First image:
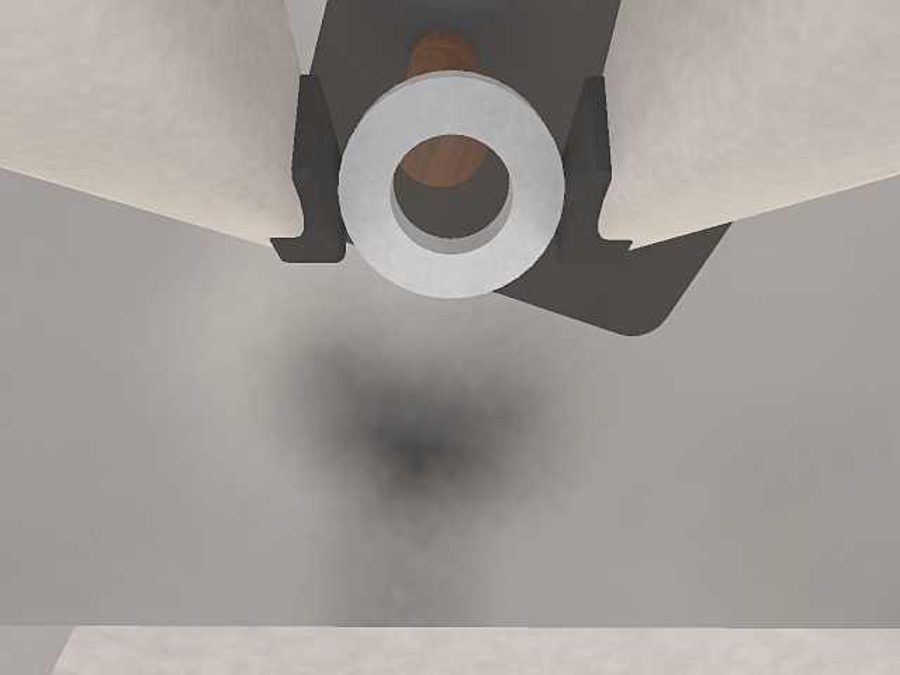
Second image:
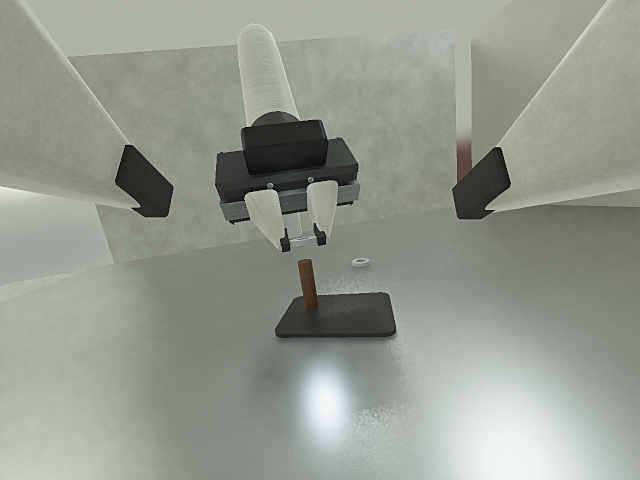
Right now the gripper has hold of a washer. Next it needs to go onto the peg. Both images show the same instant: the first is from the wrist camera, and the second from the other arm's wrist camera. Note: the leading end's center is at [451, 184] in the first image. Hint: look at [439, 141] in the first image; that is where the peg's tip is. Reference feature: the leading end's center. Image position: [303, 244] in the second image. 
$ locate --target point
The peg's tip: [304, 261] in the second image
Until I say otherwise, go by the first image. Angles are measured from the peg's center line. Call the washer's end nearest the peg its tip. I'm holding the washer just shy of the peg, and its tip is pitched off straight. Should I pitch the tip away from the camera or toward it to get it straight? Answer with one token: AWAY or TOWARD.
TOWARD
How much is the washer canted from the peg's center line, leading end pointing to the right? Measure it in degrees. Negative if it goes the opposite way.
0
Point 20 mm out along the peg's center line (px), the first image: [436, 213]
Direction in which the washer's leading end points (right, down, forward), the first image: [0.00, -0.50, 0.87]
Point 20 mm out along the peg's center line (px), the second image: [300, 235]
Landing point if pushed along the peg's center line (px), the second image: [306, 260]
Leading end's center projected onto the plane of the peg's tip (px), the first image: [451, 141]
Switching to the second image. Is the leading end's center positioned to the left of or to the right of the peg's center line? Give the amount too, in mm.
1 mm right
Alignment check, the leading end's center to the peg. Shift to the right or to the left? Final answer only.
Left
